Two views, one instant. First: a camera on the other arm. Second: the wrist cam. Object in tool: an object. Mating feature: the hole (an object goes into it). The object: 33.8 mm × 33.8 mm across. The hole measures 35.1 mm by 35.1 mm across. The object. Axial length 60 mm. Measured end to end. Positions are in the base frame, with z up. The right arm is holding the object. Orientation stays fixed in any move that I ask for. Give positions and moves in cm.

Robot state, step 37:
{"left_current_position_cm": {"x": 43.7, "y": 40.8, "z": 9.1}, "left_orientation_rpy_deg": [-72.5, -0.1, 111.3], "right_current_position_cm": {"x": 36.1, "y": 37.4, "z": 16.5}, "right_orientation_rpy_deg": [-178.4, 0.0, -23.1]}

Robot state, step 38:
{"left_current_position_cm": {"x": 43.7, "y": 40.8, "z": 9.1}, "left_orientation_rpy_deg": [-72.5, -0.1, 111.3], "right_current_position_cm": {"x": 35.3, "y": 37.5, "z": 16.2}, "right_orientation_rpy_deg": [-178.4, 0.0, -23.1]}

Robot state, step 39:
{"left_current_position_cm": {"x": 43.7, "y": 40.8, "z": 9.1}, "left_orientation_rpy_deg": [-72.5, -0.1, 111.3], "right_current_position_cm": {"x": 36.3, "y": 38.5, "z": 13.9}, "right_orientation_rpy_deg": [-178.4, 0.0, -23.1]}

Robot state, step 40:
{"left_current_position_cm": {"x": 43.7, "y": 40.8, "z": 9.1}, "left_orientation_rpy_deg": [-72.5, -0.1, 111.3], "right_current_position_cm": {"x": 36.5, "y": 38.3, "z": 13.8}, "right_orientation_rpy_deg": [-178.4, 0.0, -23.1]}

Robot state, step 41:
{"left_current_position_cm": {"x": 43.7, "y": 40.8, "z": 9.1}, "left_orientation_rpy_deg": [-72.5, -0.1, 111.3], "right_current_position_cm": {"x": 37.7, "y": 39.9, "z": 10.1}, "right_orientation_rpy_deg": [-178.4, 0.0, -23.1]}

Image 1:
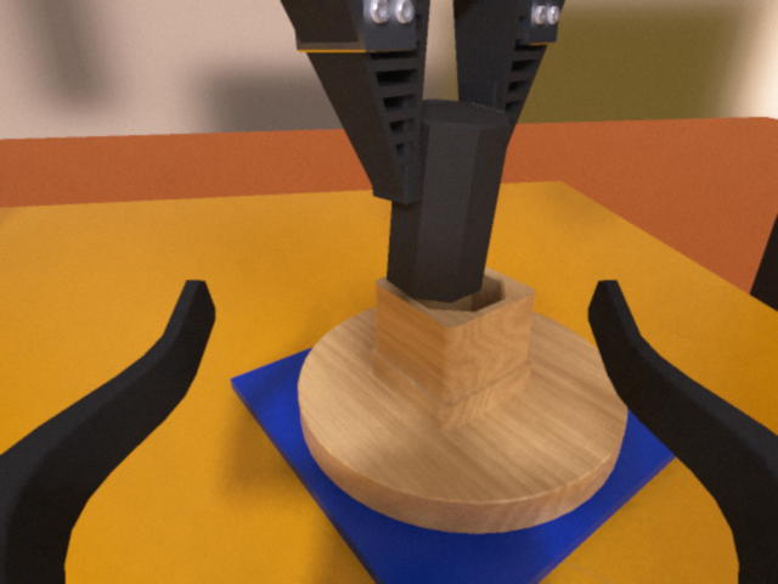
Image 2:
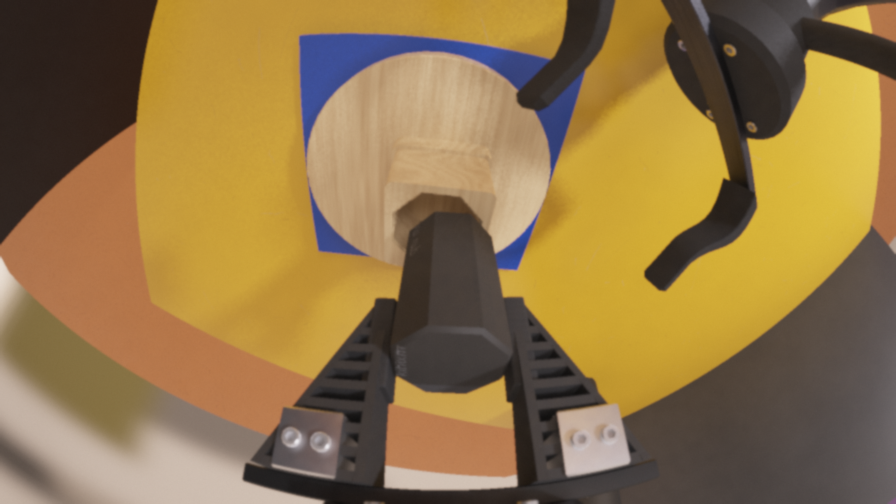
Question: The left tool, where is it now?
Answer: {"x": 43.7, "y": 40.8, "z": 9.1}
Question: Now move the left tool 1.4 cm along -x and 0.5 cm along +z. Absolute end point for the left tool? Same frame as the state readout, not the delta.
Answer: {"x": 42.3, "y": 40.8, "z": 9.6}
